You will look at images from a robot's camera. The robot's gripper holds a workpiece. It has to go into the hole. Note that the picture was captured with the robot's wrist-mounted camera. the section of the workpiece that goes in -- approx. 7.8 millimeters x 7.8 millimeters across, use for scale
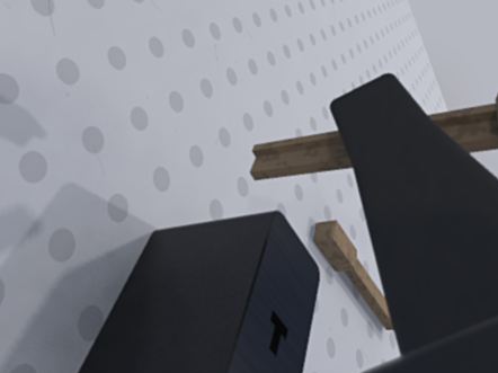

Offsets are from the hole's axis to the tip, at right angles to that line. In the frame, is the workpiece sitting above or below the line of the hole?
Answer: Above
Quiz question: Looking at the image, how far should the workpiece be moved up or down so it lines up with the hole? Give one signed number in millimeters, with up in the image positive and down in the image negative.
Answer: -40 mm
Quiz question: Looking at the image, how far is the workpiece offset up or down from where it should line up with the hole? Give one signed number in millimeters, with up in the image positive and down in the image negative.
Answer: +40 mm
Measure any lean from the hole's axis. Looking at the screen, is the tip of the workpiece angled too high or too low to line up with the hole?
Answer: Too high
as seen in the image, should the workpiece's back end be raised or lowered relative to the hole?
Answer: it should be raised.
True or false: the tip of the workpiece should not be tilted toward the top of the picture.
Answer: True
